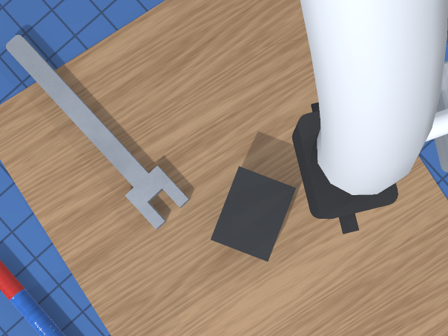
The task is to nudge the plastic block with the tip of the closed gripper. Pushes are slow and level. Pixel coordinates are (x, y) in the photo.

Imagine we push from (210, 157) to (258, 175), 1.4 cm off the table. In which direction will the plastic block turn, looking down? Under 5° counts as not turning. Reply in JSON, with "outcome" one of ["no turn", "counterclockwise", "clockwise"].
{"outcome": "clockwise"}

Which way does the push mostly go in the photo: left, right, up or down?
right
